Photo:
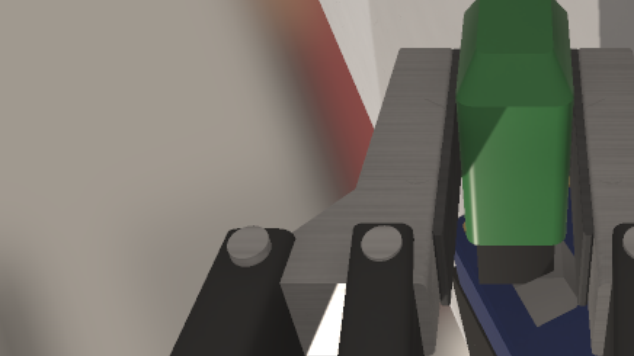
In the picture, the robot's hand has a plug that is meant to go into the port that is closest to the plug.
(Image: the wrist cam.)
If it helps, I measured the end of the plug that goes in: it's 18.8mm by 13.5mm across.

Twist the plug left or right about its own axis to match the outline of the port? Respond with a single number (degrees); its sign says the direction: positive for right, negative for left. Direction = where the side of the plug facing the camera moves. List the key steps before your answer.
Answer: Across its tip, its midline runs from (481, 242) to (552, 242)
Matched to the port, that would run from (484, 255) to (548, 229)
So it's rolled about 27° left
Final answer: +27

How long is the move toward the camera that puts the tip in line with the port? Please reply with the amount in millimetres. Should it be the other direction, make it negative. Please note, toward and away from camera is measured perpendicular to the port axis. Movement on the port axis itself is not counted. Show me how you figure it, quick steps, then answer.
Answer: Tip at (516, 242), port at (545, 273)
Gap along the axis ≈ 11.6 mm
Pushed straight in, it lands at (522, 278)
Its miss has a component of 1.5 px toward the camera
Scale that way ≈ 4.27 px/mm
Offset = 1.5 / 4.27 = 0.4 mm
Final answer: -0.4

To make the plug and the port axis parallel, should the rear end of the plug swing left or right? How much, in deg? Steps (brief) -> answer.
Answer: Tip at (516, 242)
50 mm back along its center line: (515, 34)
If it were straight, that would be at (487, 33)
The difference has a component of 27.2 px right
At about 6.71 px/mm, that's 27.2 / 6.71 = 4.1 mm
Its rear end leans asin(4.1 / 50) = 5° that way, so its tip points left
Final answer: Left, 5 degrees

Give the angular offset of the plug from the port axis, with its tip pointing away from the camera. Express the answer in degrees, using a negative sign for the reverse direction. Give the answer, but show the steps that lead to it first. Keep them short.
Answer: If it were straight, the plug would be seen about 38° from end-on
It's seen about 37° from end-on
Its rear end leans 38 - 37 = 1° toward the camera, so its tip points away from the camera
Final answer: +1

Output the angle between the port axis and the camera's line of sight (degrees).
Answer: 35 degrees

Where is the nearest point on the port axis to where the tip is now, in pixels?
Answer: (542, 237)

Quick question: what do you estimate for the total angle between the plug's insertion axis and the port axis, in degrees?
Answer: 5 degrees
